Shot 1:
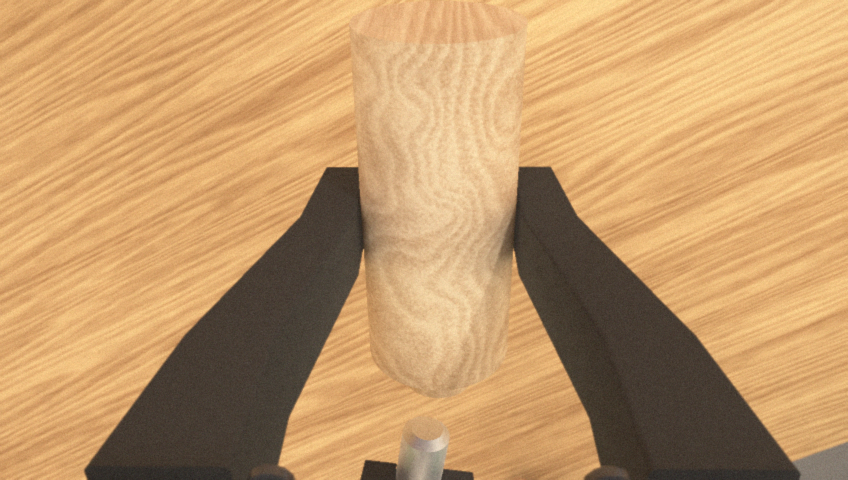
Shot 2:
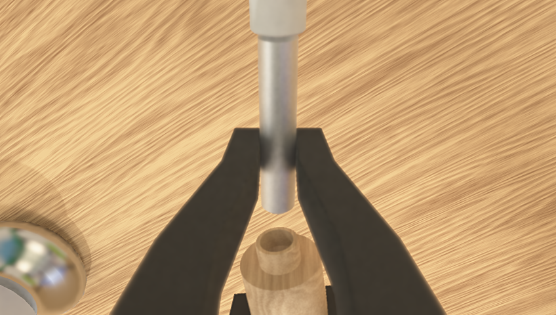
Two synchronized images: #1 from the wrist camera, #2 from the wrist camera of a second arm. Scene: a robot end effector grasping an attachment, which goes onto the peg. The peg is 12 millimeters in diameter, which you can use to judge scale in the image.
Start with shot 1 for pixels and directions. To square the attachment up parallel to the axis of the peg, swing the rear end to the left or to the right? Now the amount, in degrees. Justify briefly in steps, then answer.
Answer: Leading end at [438, 374]
50 mm back along its center line: [438, 188]
If it were straight, that would be at [472, 190]
The difference has a component of 33.8 px to the left
At about 4.88 px/mm, that's 33.8 / 4.88 = 6.9 mm
Its rear end leans asin(6.9 / 50) = 8° that way, so its leading end points to the right
Final answer: 8 degrees right
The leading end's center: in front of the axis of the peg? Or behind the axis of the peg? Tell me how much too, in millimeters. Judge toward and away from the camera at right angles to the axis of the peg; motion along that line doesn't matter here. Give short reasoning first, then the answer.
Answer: Shot 1: leading end at [438, 374], peg at [427, 428]
Shot 2: leading end at [276, 240], peg at [277, 207]
Let g be the gap along the axis, d the offset away from shot 1's camera, and s the offset to the right in shot 1
s ≈ 0.4 mm
In shot 1 it looks 12.7 mm out along the axis: 0.7 g + 0.71 d = 12.7
In shot 2 it looks 12.4 mm out along the axis: 0.8 g - 0.59 d + 0.06 s = 12.4
Solving: g = 16.6 mm, d = 1.5 mm
Final answer: 1.5 mm behind
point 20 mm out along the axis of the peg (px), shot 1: [438, 367]
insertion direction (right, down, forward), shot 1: [-0.13, 0.85, 0.51]
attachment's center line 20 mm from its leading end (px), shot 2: [283, 278]
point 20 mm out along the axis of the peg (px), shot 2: [277, 250]
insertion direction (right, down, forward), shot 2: [0.00, -0.86, -0.50]
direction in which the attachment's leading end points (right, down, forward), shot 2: [-0.14, -0.86, -0.50]
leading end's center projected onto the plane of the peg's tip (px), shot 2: [276, 205]
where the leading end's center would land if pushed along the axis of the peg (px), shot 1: [429, 424]
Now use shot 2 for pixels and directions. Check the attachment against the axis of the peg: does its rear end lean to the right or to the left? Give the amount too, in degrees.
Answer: 8 degrees right
